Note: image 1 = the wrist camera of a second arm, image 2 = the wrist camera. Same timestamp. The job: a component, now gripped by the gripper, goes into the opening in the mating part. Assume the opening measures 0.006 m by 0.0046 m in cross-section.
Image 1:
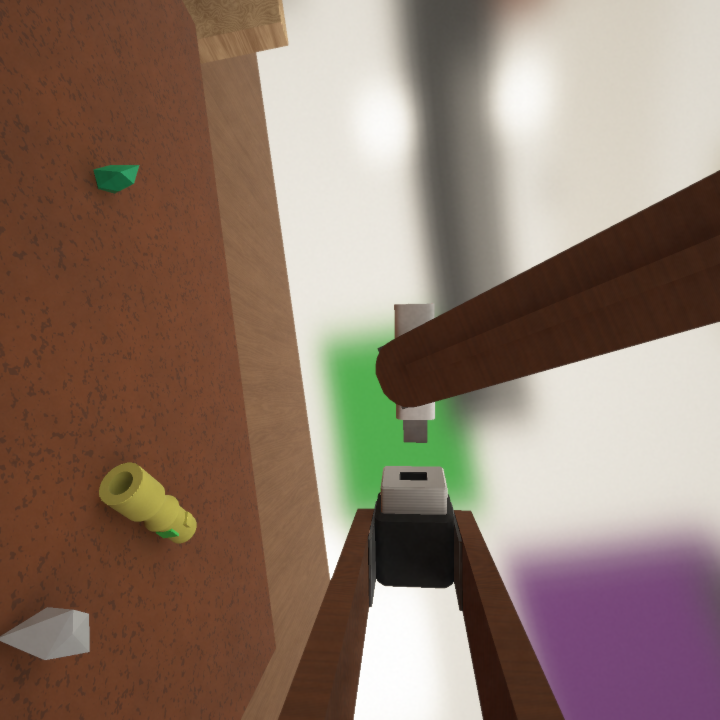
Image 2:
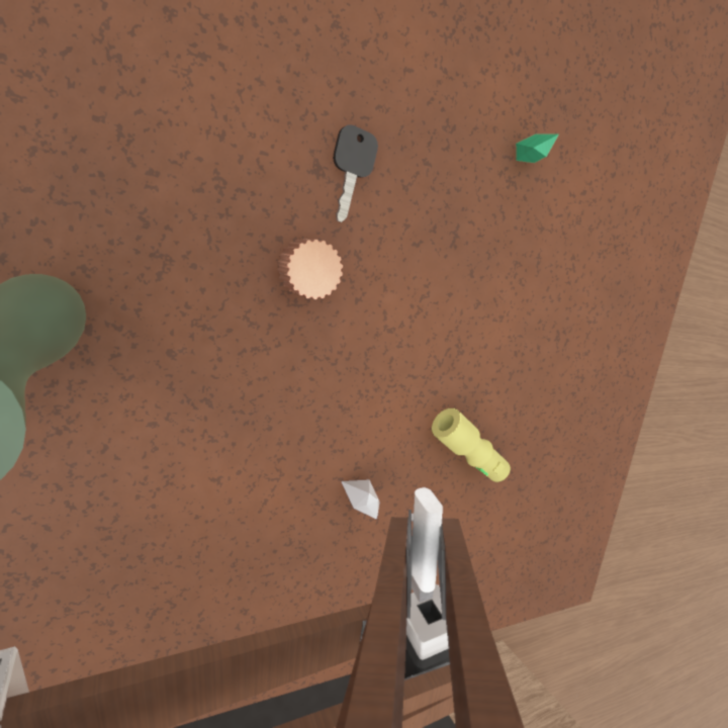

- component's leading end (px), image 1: (415, 440)
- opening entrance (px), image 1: (413, 476)
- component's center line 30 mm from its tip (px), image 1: (414, 306)
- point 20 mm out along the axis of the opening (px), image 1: (412, 393)
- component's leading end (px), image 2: (421, 592)
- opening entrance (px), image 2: (430, 611)
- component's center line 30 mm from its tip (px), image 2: (428, 501)
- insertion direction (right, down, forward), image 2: [-0.01, 0.90, 0.43]
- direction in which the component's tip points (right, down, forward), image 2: [-0.01, 0.90, 0.43]
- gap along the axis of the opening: 10.1 mm
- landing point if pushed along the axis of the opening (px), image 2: (419, 618)
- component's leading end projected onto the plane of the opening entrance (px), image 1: (416, 482)

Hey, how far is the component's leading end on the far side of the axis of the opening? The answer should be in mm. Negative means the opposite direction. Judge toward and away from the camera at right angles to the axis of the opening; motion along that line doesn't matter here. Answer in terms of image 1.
-3.8

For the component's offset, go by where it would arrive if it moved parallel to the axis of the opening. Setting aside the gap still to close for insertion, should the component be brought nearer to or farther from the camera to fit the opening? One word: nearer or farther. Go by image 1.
farther

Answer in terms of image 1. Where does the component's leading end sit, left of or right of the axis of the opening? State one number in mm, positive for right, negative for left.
0.6

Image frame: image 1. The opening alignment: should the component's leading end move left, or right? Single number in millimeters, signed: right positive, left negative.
-0.6

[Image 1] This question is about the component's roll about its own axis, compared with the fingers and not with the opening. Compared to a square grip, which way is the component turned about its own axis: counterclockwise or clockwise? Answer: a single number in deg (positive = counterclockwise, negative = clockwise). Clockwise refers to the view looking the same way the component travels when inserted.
26

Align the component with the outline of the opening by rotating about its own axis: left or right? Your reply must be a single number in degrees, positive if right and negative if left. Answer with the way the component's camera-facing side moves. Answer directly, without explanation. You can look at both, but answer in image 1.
3

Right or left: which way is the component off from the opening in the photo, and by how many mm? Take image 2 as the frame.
Left, 2.8 mm

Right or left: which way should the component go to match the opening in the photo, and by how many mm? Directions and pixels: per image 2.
Right, 2.8 mm
